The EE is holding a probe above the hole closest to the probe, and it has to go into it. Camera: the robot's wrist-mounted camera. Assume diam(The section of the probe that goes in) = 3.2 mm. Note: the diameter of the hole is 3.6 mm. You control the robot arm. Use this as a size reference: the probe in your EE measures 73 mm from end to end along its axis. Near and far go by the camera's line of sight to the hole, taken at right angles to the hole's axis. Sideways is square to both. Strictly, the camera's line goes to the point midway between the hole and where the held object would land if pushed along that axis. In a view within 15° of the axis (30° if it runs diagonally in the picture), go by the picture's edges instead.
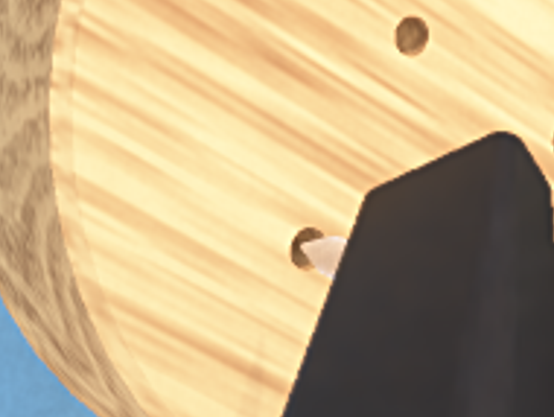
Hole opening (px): [308, 248]
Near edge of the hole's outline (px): [291, 243]
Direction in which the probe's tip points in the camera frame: [-0.53, 0.02, 0.84]
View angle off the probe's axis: 30 degrees
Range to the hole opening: 17.0 cm
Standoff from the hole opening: 0.37 cm
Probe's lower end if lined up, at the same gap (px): [331, 255]
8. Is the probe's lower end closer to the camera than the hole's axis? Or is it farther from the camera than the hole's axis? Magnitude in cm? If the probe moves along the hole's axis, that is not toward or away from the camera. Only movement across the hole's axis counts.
0.29 cm closer
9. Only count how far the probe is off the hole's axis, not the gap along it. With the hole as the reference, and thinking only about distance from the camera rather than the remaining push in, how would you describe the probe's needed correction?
Further from the camera
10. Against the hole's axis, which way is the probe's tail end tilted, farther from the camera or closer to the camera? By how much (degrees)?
2 degrees closer
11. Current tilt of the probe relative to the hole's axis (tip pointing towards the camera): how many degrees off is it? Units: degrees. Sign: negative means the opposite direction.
-2
